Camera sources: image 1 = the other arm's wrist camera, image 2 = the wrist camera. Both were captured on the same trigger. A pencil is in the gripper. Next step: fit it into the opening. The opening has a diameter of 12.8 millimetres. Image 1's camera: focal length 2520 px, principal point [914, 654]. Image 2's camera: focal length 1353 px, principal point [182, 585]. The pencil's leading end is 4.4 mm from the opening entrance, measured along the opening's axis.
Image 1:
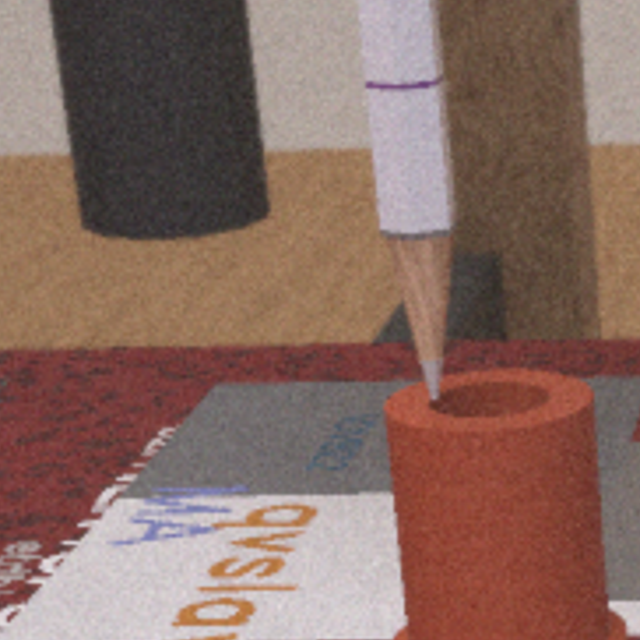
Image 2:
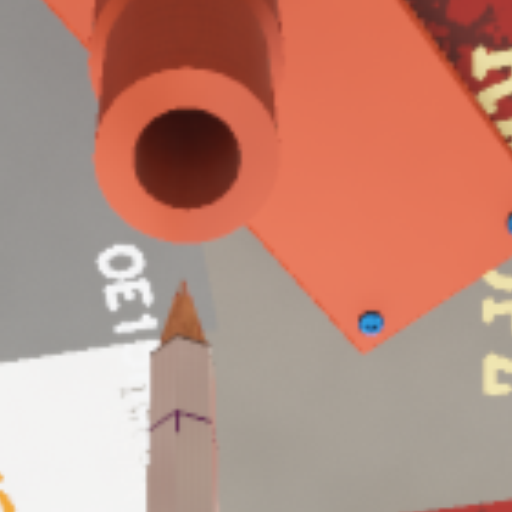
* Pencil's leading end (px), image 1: [435, 398]
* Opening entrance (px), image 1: [489, 399]
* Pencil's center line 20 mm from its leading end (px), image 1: [416, 198]
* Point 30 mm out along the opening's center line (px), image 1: [464, 112]
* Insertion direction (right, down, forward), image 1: [0.02, 0.92, 0.39]
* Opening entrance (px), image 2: [187, 159]
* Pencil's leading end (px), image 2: [182, 283]
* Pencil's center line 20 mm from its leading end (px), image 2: [182, 378]
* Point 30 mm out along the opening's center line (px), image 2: [187, 297]
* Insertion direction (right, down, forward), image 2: [0.00, -0.69, 0.72]
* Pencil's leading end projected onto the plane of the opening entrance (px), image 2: [182, 264]
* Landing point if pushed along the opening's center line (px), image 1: [438, 440]
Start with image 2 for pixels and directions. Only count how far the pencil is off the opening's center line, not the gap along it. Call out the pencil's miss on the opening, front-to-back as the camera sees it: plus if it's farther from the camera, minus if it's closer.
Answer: +13.9 mm
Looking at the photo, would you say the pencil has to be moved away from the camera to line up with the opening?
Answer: No
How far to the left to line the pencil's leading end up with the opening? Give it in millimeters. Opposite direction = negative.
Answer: -0.5
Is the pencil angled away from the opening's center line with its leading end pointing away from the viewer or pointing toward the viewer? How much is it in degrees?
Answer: 0°
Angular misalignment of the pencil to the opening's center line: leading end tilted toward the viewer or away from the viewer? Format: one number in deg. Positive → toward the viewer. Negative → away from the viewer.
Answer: 0
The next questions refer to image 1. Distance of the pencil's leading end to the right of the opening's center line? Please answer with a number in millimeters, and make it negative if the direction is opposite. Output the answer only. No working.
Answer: -5.5
